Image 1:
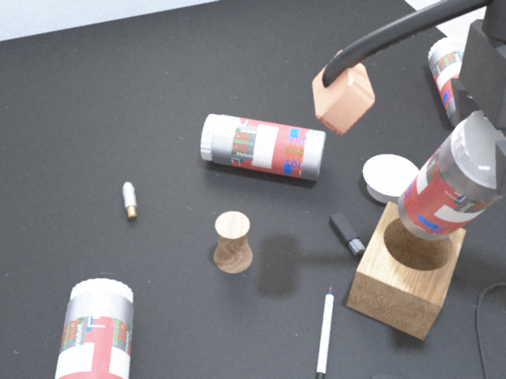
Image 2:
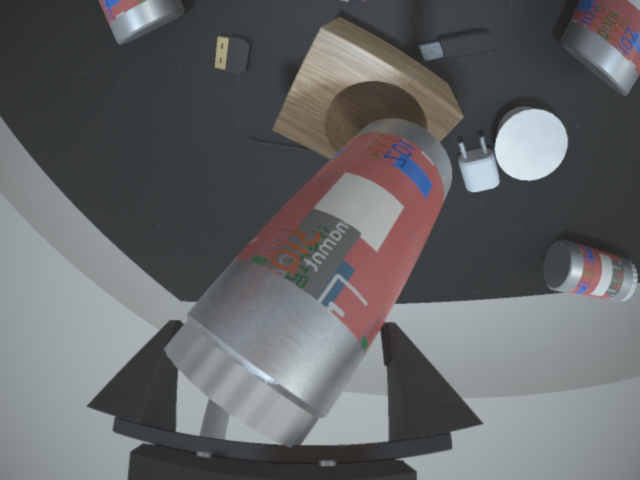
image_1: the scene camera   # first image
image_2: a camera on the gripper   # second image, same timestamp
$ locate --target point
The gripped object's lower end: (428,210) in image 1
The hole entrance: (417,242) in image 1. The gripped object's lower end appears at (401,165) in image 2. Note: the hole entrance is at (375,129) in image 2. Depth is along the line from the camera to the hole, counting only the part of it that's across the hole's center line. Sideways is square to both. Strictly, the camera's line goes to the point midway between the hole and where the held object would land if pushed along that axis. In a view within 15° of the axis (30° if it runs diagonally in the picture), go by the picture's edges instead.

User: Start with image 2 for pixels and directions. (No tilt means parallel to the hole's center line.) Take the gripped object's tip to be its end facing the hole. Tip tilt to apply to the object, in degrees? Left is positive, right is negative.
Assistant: +20°

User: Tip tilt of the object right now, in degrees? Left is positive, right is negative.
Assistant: -20°

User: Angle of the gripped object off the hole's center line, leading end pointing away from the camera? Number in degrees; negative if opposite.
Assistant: -1

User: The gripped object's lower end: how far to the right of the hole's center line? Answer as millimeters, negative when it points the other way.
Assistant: 17.2

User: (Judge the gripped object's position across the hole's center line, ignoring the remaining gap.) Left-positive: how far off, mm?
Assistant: -17.2 mm

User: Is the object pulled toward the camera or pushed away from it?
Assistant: pushed

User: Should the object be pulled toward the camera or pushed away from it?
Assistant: pulled
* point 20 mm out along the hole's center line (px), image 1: (423,229)
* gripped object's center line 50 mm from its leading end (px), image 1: (449,191)
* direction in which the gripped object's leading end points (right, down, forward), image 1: [-0.05, 0.38, 0.93]
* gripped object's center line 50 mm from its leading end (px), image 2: (362,221)
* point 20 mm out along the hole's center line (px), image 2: (373,145)
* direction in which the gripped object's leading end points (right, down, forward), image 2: [0.55, -0.70, 0.45]
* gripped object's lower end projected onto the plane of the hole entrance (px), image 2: (402,142)
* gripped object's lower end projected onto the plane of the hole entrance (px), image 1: (421,227)
